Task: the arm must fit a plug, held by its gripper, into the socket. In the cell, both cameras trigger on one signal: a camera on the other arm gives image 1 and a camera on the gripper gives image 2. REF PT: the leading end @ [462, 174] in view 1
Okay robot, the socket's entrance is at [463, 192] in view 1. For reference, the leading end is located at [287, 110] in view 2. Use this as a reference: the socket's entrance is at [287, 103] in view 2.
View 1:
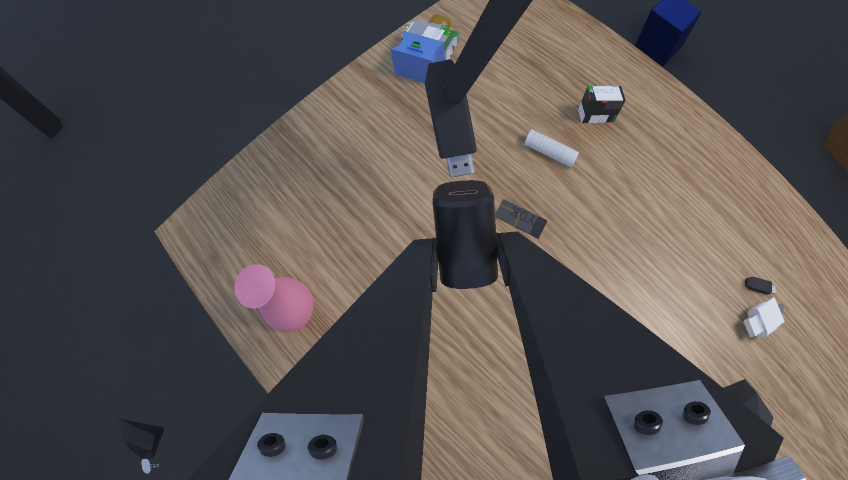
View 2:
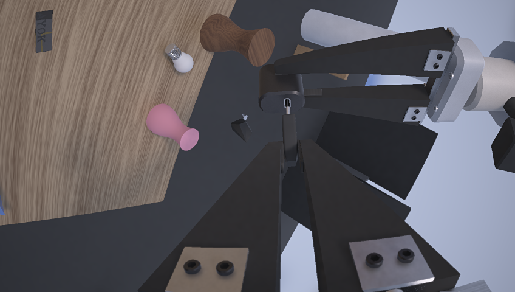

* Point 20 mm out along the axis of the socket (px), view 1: [458, 132]
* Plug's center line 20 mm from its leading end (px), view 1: [450, 114]
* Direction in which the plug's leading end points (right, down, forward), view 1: [0.20, 0.92, 0.34]
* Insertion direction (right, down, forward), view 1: [0.10, 0.93, 0.35]
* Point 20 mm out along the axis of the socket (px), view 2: [289, 127]
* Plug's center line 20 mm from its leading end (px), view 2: [289, 137]
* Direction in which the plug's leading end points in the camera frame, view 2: [0.00, -0.88, 0.48]
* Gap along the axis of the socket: 6 mm
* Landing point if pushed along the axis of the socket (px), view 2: [287, 103]
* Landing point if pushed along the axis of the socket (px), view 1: [463, 192]
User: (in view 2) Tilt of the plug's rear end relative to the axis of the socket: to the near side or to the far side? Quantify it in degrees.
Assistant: 6 deg to the far side
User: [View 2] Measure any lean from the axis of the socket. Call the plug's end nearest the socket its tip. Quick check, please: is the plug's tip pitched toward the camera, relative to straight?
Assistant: Yes
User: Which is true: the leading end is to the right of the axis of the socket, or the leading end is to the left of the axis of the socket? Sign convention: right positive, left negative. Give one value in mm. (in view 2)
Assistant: 0
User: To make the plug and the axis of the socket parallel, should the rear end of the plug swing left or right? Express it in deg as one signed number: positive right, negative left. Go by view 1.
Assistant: 6
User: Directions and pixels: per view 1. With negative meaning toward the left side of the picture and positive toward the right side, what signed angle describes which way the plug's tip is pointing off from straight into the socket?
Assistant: +6°
